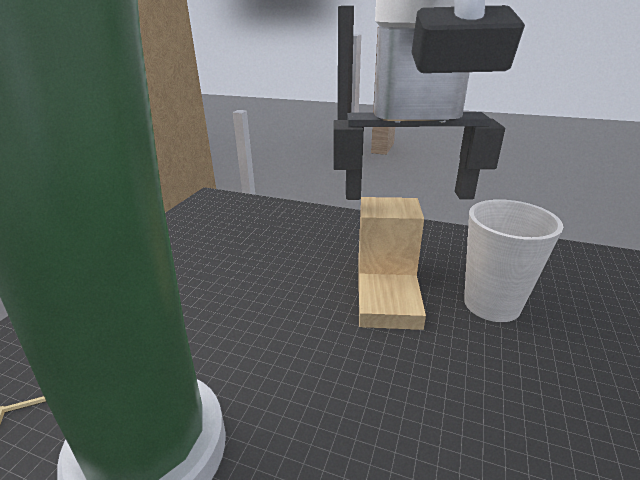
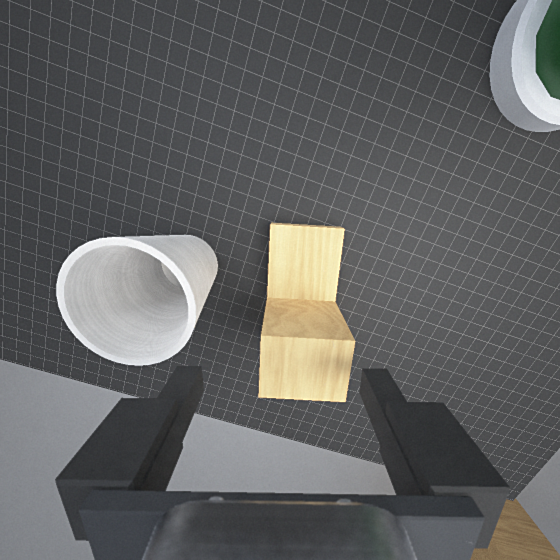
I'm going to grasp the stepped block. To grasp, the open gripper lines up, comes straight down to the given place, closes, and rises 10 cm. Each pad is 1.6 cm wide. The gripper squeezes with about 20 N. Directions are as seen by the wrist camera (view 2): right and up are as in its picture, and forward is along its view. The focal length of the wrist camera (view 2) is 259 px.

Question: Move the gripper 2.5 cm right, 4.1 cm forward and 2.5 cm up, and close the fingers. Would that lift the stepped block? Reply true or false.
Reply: true

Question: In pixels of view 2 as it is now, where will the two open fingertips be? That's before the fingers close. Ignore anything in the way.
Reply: (257, 319) and (378, 320)

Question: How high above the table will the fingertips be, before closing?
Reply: 4.0 cm
